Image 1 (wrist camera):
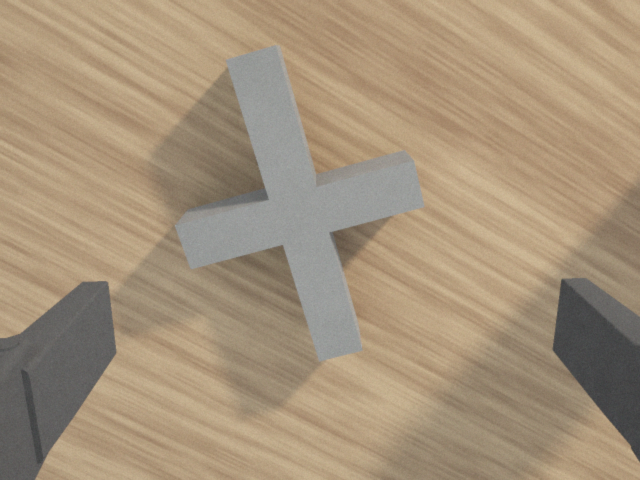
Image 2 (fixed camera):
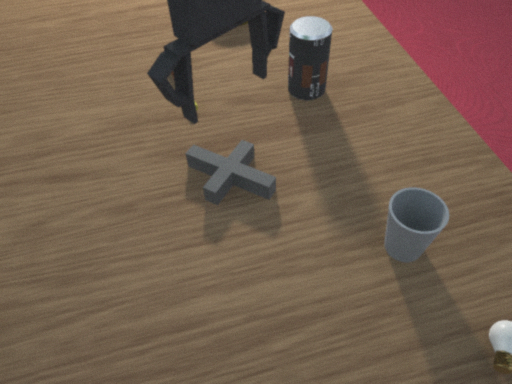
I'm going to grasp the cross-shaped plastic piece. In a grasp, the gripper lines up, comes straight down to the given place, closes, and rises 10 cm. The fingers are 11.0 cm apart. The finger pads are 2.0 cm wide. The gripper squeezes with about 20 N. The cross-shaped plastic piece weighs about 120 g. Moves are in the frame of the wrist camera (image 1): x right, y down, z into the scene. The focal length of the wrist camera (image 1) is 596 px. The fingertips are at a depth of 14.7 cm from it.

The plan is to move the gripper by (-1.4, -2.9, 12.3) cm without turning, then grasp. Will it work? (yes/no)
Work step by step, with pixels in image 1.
Open fingertips: (177, 217) and (419, 216)
Their height above the table: 1.3 cm
Way in: clear.
The fingers overlap it by 1.5 cm from their tips.
Width at the pads: 10.6 cm
Once gripped, the pads press on it head-on.
Weight: about 120 g
Center of mass: (300, 208), 0.6 cm horizontally from the middle of where it's gripped
The pads can hold that.
Answer: yes

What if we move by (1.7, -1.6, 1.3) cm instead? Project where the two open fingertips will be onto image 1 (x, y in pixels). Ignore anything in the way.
(192, 251) and (601, 249)
